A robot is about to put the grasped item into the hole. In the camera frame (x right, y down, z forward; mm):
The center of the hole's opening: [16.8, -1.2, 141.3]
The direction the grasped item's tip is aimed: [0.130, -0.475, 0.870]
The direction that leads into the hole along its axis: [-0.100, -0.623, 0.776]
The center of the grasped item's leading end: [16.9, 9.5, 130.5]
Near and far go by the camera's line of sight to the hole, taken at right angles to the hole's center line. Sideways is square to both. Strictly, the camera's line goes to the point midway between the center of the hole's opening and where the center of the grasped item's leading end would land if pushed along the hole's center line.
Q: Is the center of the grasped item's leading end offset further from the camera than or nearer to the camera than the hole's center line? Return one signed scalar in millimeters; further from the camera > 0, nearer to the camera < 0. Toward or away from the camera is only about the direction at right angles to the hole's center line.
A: 1.1
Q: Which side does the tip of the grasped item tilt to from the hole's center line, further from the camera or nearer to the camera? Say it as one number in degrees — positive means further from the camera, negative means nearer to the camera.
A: 14
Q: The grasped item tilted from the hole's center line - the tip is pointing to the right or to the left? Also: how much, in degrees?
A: right, 10 degrees
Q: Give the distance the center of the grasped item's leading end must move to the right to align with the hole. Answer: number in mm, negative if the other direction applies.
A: 1.8
